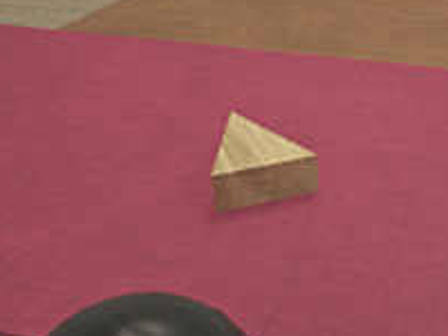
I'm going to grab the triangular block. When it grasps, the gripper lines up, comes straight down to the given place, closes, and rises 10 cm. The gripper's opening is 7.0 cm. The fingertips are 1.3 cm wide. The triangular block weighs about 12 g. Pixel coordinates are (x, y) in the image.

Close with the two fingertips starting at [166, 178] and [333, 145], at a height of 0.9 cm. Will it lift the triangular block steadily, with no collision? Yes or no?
Yes
